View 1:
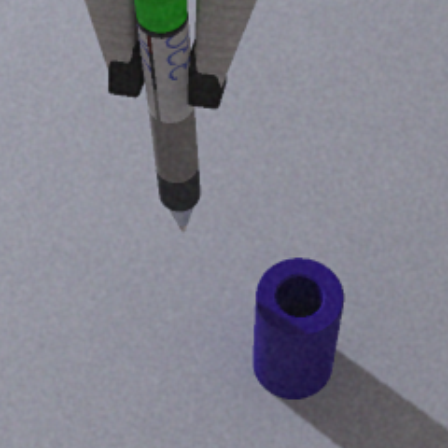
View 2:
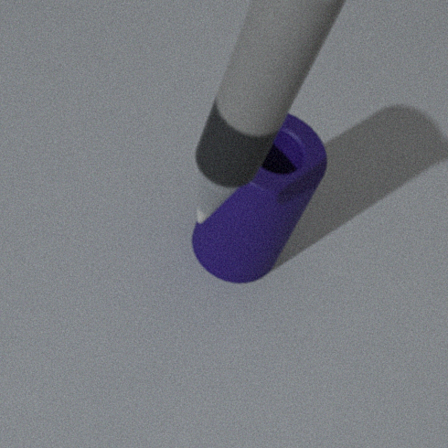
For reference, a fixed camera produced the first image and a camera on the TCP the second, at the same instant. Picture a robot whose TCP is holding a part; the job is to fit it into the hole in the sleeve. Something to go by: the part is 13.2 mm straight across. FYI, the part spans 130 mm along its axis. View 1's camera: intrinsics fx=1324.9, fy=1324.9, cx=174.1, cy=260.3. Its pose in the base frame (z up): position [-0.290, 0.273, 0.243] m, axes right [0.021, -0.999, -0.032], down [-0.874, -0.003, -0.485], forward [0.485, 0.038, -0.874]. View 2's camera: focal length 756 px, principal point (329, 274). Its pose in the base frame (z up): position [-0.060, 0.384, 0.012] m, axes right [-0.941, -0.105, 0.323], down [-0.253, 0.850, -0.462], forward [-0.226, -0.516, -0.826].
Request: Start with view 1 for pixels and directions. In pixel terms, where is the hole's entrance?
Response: (300, 295)

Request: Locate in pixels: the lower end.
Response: (183, 230)

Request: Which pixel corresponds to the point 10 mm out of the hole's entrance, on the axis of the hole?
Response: (301, 281)

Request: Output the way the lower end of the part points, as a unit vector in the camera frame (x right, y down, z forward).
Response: [0.05, 0.45, 0.89]

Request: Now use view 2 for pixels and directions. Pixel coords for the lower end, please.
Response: (200, 220)

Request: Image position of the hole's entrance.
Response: (277, 149)

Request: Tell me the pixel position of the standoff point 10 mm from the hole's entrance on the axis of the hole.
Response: (287, 127)

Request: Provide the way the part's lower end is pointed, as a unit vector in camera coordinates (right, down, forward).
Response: [-0.36, 0.43, 0.83]

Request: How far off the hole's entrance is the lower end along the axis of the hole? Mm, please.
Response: 14 mm

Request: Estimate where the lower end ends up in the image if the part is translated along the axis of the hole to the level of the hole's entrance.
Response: (189, 250)

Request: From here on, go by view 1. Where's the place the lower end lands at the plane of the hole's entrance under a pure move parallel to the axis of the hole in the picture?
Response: (184, 251)

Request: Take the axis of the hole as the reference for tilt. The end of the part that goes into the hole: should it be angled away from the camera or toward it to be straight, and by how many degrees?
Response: Toward the camera, 2°

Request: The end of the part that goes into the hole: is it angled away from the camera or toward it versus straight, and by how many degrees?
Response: Away from the camera, 2°

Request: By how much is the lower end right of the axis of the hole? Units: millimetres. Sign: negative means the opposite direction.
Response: -39

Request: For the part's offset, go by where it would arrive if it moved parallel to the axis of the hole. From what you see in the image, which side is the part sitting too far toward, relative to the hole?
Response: The left

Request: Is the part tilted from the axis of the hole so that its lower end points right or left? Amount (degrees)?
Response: Right, 1 deg

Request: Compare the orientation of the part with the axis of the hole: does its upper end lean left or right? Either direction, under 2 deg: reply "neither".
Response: neither

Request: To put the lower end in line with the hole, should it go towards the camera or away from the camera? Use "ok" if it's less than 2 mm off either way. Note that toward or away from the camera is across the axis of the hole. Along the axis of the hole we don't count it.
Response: Towards

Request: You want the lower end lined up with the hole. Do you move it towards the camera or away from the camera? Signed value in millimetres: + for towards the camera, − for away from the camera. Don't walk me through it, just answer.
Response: 16

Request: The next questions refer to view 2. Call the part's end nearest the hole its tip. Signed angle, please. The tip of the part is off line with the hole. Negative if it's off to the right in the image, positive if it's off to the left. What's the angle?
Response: 3°

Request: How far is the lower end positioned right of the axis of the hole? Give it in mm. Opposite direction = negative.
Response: -11
